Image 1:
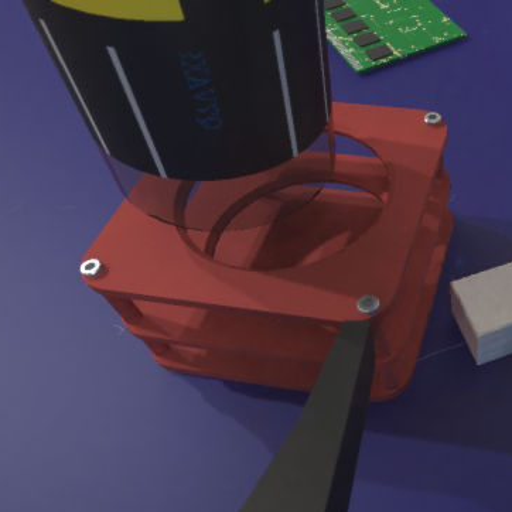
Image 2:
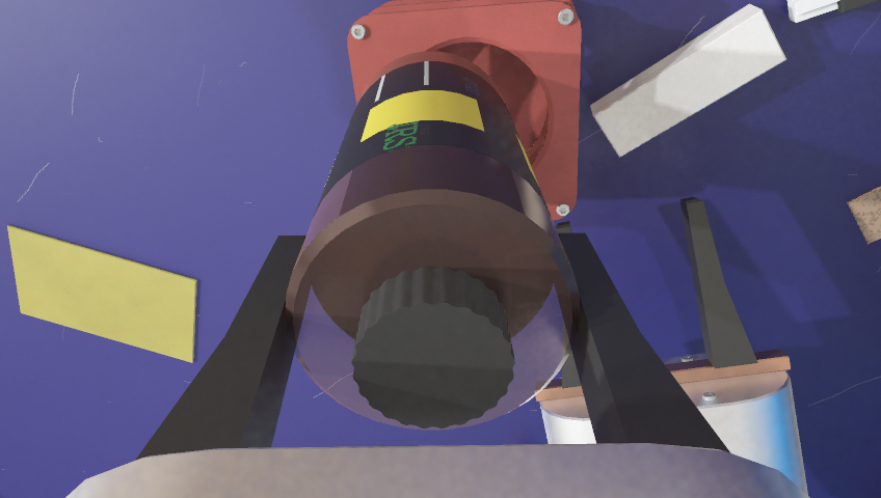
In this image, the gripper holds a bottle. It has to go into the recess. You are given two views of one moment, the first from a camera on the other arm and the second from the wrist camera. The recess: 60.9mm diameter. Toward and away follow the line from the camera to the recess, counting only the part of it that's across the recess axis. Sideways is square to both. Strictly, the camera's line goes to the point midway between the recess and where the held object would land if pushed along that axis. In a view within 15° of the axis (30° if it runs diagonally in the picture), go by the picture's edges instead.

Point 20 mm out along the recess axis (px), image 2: (465, 139)
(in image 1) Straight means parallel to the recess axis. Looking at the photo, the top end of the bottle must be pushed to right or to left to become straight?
left
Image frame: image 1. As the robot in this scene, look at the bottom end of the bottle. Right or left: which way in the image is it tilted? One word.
left
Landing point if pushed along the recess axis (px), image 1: (240, 181)
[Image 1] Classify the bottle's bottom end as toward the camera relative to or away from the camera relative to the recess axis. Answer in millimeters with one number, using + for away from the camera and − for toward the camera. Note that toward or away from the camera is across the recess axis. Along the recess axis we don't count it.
8.9
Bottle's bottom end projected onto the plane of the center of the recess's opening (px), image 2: (434, 122)
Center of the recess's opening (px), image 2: (470, 122)
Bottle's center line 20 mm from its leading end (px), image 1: (212, 96)
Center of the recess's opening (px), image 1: (285, 187)
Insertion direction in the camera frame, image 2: [0.14, -0.50, 0.86]
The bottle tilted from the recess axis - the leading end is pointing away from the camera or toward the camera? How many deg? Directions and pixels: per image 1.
5.6 degrees away
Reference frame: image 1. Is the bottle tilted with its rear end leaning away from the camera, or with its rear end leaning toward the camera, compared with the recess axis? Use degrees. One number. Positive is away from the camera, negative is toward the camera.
-5.6
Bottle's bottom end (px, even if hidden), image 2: (431, 129)
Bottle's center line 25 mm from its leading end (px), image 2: (431, 152)
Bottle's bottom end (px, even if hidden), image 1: (229, 157)
